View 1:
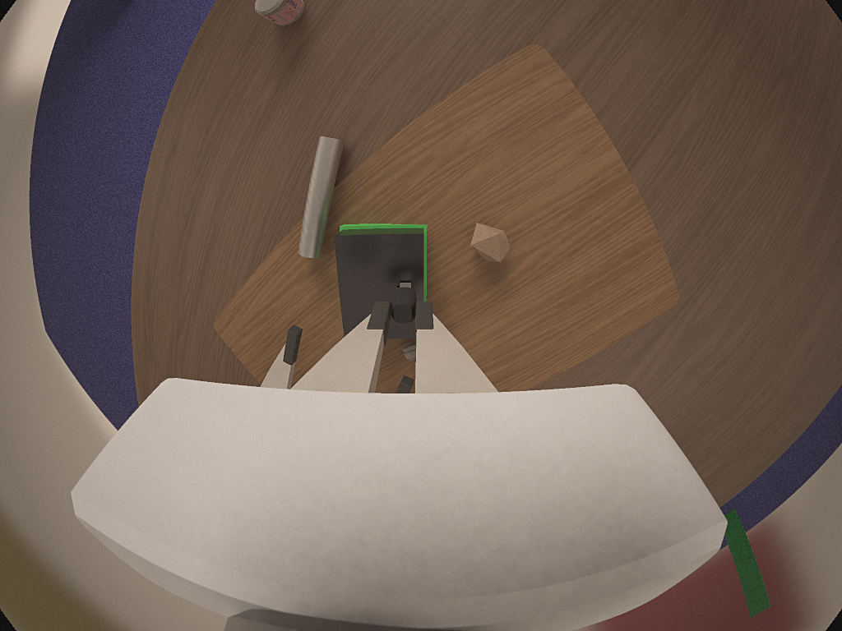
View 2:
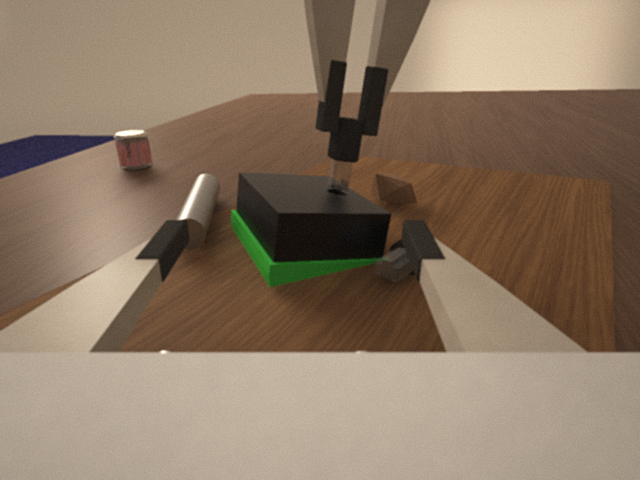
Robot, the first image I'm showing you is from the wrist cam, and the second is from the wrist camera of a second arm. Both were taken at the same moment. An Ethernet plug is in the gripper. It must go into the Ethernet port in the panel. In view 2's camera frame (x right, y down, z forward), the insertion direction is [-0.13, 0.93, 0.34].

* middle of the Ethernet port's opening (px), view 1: x=405, y=289
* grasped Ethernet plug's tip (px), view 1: x=405, y=290
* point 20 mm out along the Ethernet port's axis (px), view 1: x=404, y=301
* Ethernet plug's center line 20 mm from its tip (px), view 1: x=404, y=302
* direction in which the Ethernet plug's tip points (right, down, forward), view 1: [0.00, -0.42, 0.91]
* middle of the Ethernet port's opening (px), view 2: x=337, y=192
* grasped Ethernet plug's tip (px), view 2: x=338, y=187
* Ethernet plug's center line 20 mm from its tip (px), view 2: x=343, y=149
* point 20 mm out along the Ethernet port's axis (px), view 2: x=343, y=154
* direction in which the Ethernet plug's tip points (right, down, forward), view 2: [-0.13, 0.93, 0.33]
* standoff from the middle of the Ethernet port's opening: 2.5 mm
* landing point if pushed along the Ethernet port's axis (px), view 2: x=337, y=192
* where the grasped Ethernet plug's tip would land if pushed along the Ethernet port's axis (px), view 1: x=406, y=289
